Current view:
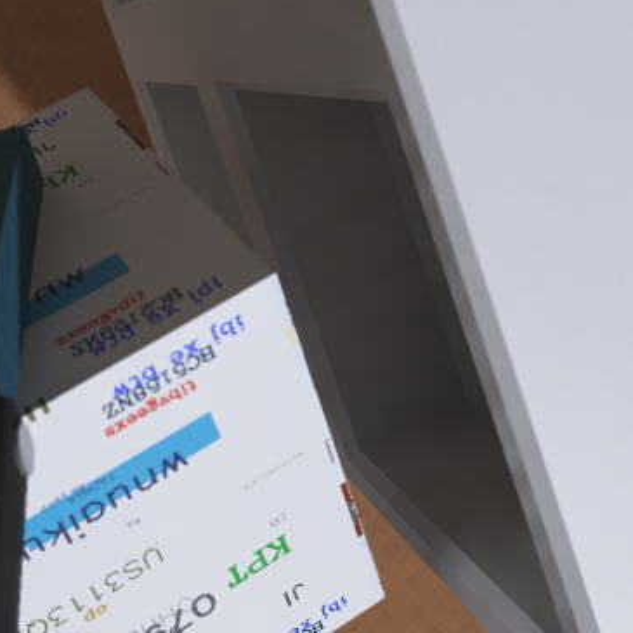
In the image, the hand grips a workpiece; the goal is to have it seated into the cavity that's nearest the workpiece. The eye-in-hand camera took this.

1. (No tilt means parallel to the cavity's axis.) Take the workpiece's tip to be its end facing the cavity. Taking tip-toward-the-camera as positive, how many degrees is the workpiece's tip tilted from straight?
-2 degrees

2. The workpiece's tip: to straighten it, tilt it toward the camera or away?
Toward, by 2°.

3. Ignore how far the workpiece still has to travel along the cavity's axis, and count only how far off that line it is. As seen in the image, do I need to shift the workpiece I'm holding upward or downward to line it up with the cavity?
downward

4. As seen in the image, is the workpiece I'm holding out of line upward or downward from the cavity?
upward

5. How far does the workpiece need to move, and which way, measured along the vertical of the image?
7.4 mm toward the bottom

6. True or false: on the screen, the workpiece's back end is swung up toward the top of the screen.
False

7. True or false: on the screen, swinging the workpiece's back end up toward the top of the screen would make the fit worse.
False

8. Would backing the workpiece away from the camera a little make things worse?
Yes
